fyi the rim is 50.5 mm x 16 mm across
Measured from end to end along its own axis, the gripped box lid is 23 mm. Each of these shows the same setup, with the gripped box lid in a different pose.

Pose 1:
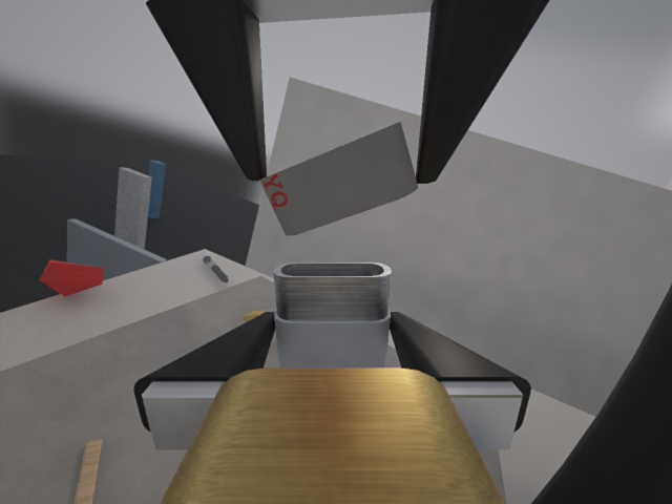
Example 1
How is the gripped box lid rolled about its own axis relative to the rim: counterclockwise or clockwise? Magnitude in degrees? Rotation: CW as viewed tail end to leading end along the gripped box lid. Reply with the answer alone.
Clockwise, 7°

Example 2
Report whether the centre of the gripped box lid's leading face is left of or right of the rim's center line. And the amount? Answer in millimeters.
Right, 6.3 mm

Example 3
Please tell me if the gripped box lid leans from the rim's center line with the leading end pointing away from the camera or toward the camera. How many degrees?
Away, 2°

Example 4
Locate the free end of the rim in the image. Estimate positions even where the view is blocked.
[332, 269]

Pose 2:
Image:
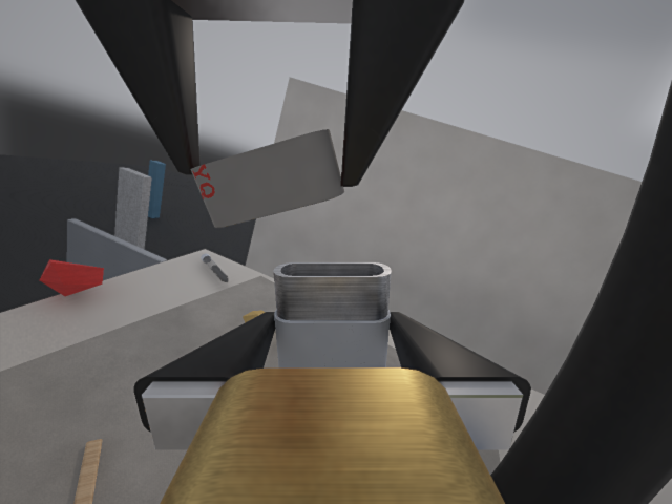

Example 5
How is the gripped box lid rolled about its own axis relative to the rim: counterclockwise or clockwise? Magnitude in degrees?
Clockwise, 5°

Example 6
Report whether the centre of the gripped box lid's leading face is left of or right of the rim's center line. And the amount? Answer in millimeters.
Left, 21.4 mm

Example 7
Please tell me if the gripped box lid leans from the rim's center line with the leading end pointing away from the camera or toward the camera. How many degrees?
Toward, 2°

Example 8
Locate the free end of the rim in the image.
[332, 269]
